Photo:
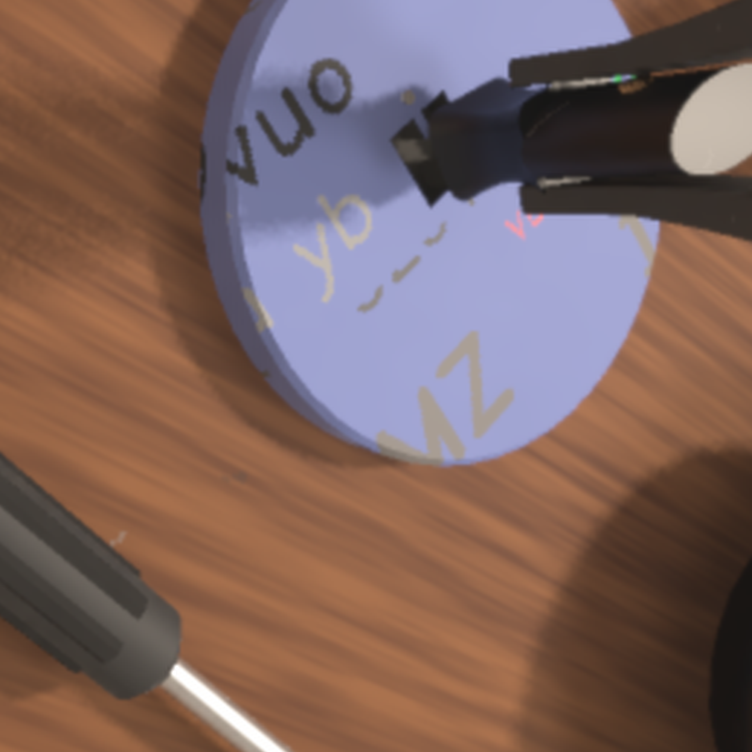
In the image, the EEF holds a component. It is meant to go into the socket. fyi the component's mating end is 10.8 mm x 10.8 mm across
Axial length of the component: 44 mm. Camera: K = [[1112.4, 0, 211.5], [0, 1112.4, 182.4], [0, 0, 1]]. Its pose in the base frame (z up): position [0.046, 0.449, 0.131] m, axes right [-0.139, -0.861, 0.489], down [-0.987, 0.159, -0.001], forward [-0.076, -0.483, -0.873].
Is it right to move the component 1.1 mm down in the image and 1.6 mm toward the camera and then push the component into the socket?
Not yet. Roll the component 12 degrees counterclockwise, as seen from its tail end. Then make that move, and guide it straight in.
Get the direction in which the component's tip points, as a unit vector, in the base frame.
[-0.02, -0.01, -1.00]
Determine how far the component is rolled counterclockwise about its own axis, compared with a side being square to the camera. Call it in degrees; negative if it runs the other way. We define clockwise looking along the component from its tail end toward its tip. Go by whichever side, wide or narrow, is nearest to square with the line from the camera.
20
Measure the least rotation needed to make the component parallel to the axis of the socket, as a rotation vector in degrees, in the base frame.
[1, -1, 0]
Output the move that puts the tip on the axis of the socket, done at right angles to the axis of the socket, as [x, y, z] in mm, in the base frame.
[-0.9, 1.7, 0.0]
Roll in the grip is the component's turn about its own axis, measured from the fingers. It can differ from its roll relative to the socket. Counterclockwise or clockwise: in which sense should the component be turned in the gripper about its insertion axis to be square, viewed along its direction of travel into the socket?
Clockwise
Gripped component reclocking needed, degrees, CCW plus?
-19°
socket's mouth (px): (437, 149)
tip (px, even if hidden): (456, 140)
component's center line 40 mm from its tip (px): (699, 120)
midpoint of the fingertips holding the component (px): (537, 133)
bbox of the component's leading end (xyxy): [430, 105, 481, 175]
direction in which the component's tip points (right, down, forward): [-0.48, 0.02, 0.88]
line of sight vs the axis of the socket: 41 degrees
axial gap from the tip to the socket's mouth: 2.3 mm
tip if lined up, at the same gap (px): (448, 148)
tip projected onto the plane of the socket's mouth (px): (445, 141)
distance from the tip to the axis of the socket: 1.9 mm
